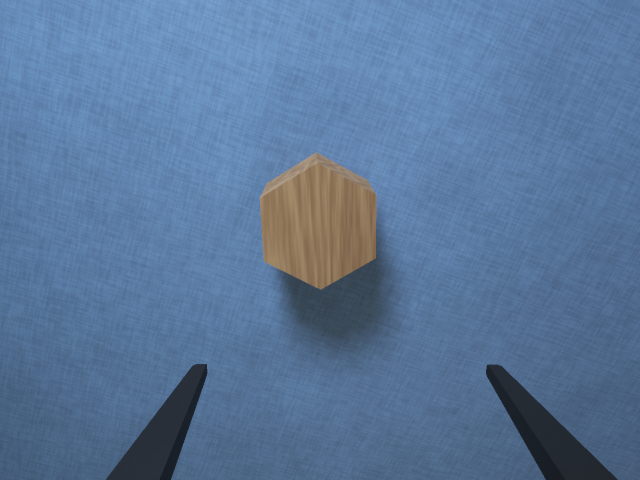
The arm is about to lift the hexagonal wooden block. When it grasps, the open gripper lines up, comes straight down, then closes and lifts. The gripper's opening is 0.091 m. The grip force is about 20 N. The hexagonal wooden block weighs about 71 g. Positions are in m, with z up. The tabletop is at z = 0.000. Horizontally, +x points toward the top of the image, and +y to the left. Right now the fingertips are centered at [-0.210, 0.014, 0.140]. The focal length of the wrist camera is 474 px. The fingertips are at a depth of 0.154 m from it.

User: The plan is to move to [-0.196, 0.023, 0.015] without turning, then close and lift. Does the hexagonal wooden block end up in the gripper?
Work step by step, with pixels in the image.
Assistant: Open fingertips: [236, 222] and [397, 223]
Their height above the table: 0.015 m
Way in: clear.
The fingers overlap it by 0.025 m from their tips.
Width at the pads: 0.058 m
Once gripped, the pads press on it head-on.
Weight: about 71 g
Center of mass: [318, 218], 0.004 m horizontally from the middle of where it's gripped
The pads can hold that.
Answer: Yes.
